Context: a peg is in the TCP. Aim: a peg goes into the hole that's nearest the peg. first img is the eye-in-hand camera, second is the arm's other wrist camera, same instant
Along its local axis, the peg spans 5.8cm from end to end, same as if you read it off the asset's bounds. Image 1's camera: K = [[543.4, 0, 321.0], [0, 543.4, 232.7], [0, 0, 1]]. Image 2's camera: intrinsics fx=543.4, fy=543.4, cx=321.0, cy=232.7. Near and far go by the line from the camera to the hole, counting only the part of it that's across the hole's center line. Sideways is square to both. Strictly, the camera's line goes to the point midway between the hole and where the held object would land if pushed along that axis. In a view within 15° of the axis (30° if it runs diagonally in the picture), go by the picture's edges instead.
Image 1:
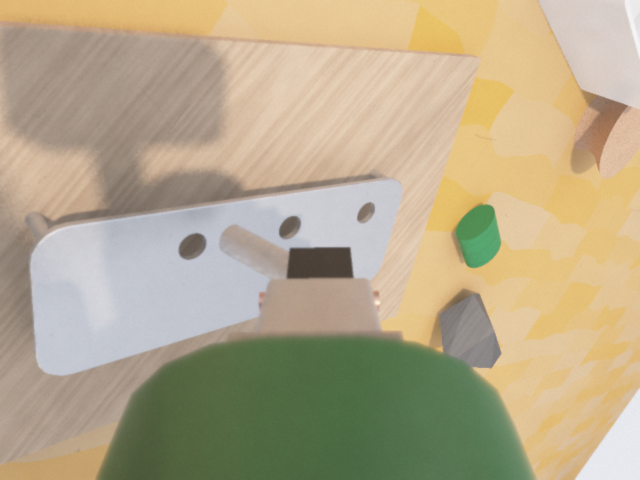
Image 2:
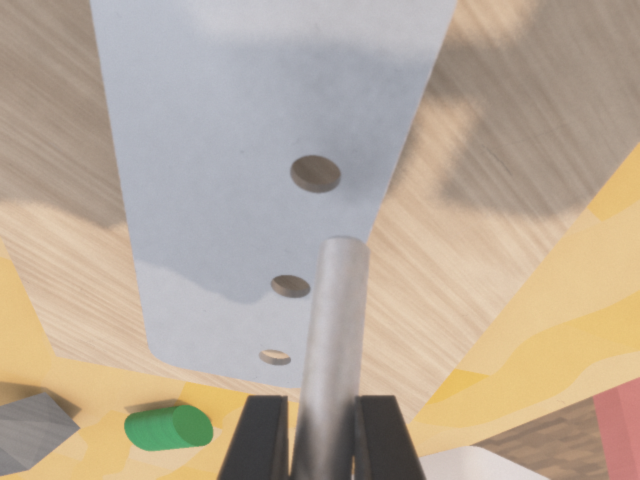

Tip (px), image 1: (228, 237)
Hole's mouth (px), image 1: (192, 246)
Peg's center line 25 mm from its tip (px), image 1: (282, 266)
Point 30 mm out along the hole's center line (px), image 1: (235, 292)
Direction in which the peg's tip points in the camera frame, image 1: [-0.79, -0.38, 0.48]
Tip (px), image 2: (345, 243)
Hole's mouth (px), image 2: (315, 174)
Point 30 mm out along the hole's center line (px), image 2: (293, 290)
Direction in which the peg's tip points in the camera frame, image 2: [0.11, -0.90, 0.43]
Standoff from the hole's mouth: 11.4 mm
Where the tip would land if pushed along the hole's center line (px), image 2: (350, 204)
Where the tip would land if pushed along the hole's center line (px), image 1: (212, 222)
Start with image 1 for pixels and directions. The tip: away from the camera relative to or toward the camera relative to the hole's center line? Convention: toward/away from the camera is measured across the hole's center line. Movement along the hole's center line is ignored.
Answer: Toward
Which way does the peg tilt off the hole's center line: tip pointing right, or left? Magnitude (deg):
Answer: Left, 12.7 degrees
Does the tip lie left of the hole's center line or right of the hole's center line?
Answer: Right
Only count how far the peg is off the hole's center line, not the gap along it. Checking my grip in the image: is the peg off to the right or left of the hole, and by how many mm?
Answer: Right, 11.1 mm
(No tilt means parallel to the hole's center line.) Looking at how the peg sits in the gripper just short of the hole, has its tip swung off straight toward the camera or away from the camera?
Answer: Its tip has swung 7.4° toward the camera.
